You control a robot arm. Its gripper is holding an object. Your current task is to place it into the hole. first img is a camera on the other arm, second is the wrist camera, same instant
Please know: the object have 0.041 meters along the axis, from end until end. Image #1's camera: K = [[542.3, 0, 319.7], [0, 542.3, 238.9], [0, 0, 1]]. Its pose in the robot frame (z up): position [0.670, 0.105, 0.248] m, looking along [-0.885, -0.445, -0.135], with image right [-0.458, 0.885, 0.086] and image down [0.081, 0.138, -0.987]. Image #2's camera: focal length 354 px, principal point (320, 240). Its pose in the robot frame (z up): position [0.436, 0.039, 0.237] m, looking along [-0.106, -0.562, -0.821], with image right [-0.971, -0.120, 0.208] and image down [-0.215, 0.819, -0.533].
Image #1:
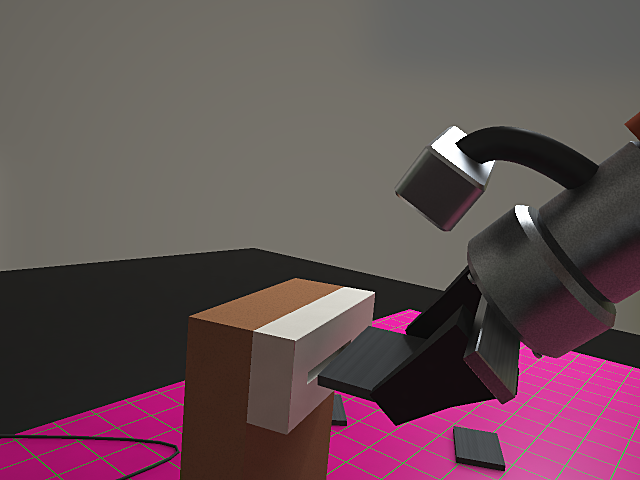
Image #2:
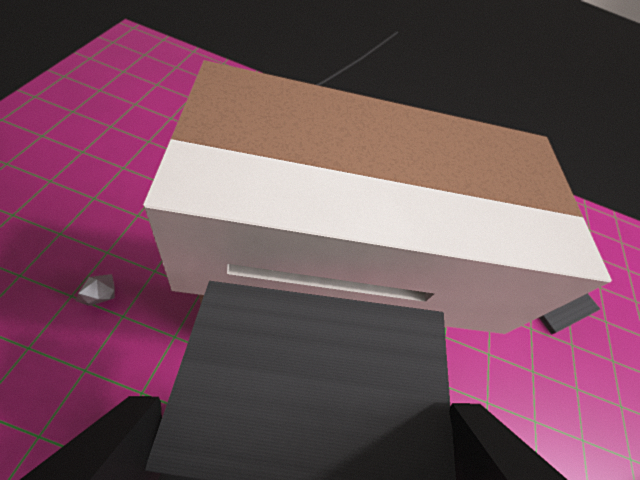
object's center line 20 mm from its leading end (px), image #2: (313, 380)
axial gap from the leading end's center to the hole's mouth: 8.6 mm
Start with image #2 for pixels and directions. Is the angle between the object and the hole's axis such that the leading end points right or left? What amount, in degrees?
4° right
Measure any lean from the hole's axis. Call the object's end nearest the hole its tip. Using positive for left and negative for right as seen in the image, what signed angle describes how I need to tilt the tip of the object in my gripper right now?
4°
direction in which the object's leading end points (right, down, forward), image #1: [-0.88, -0.14, 0.45]
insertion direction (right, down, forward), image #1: [-0.92, -0.13, 0.38]
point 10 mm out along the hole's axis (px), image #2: (332, 316)
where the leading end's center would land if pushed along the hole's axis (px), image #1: (329, 349)
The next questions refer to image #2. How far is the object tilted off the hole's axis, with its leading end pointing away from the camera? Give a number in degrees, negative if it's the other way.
1
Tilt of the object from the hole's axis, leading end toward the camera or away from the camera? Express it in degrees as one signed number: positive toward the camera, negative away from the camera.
-1
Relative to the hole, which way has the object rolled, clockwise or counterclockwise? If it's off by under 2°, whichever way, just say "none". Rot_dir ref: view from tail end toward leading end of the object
counterclockwise
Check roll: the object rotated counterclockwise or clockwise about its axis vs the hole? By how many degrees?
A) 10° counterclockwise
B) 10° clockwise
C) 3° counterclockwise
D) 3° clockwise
A
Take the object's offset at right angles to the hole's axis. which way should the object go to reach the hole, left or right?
right
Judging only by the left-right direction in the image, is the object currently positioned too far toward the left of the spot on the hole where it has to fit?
Yes
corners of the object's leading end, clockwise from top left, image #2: (209, 280), (443, 311), (436, 319), (213, 289)
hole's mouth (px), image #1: (331, 359)
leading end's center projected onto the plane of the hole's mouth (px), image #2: (325, 271)
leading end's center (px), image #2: (324, 300)
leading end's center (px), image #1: (344, 352)
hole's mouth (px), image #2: (333, 284)
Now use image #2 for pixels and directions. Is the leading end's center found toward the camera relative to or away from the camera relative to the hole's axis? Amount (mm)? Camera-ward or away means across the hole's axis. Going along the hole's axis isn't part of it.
7.6 mm toward
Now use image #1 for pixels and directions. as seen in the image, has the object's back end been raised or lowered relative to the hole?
it's been lowered.
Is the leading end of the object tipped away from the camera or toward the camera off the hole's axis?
away
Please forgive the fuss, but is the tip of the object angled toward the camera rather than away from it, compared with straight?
No
